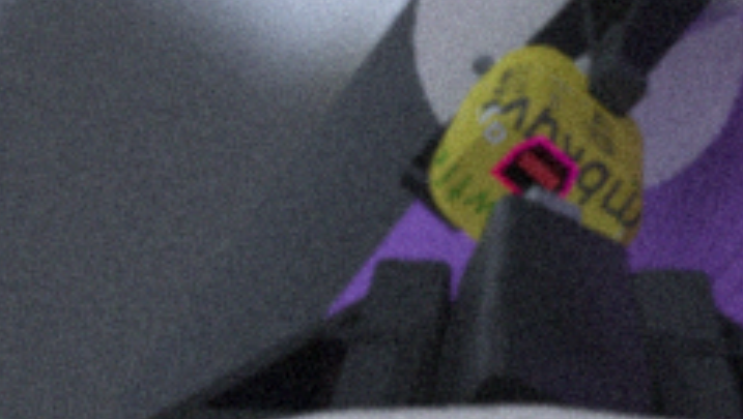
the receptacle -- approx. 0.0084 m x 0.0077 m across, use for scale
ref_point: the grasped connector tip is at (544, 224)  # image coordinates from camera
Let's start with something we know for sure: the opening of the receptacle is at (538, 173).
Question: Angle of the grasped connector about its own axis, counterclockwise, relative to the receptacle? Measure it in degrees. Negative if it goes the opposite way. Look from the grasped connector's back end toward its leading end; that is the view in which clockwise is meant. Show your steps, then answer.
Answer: Across its leading end, its midline runs from (512, 208) to (576, 239)
Matched to the receptacle, that would run from (517, 200) to (570, 247)
So it's rolled about 16° counterclockwise
=> +16

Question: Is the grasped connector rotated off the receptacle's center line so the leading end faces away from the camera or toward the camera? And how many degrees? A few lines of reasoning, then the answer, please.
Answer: If it were straight, the grasped connector would be seen about 28° from end-on
It's seen about 21° from end-on
Its back end leans 28 - 21 = 7° toward the camera, so its leading end points away from the camera
=> 7° away

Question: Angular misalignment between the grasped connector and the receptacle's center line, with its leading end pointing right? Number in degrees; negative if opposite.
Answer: -4

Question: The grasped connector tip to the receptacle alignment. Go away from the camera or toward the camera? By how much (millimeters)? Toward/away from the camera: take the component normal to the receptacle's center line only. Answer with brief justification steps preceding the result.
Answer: Leading end at (544, 224), receptacle at (538, 173)
Gap along the axis ≈ 26.9 mm
Pushed straight in, it lands at (564, 131)
Its miss has a component of 47.4 px toward the camera
Scale that way ≈ 6.65 px/mm
Offset = 47.4 / 6.65 = 7.1 mm
=> 7.1 mm away
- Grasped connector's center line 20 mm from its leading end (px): (541, 304)
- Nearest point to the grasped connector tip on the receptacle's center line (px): (512, 274)
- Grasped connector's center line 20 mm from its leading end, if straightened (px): (521, 327)
